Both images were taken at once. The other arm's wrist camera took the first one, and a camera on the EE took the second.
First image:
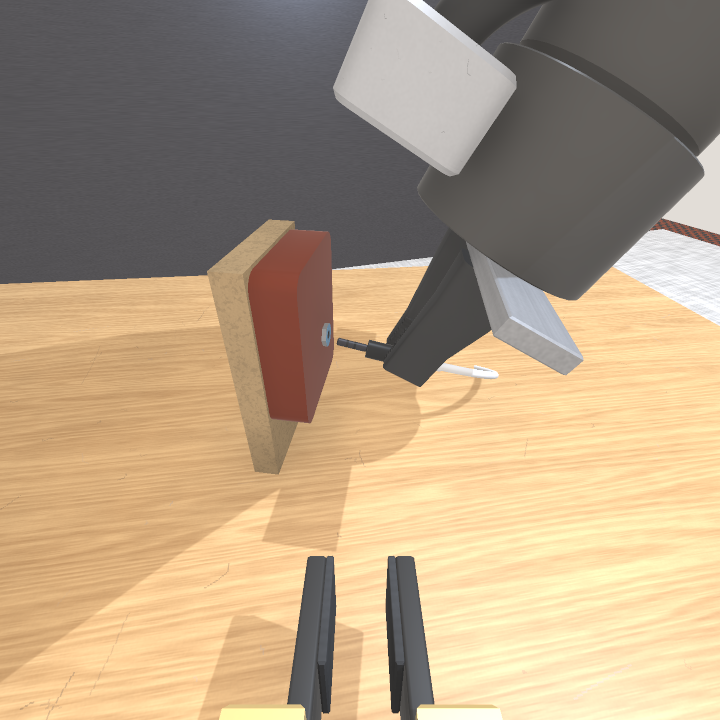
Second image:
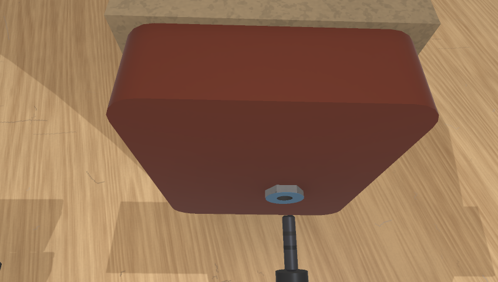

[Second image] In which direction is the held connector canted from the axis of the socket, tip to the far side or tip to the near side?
near side

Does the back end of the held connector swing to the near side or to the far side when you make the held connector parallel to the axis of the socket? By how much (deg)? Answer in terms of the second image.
near side, 11.8 deg

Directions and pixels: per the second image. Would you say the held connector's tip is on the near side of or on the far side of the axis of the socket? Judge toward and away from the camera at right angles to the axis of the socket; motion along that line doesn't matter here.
far side

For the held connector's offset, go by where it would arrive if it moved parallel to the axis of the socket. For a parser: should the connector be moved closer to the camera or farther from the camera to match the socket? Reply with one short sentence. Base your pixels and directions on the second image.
It should be moved closer to the camera.
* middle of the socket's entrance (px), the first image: [328, 334]
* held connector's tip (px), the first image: [337, 341]
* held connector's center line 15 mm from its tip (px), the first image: [369, 349]
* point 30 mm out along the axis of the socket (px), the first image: [396, 340]
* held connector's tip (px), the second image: [288, 215]
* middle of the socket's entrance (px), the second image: [284, 198]
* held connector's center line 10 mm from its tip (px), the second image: [290, 254]
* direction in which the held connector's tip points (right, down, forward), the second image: [-0.02, -0.96, 0.29]
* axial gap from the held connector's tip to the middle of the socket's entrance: 0.36 cm
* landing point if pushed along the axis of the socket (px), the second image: [287, 202]
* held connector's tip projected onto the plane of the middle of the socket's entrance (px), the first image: [329, 340]
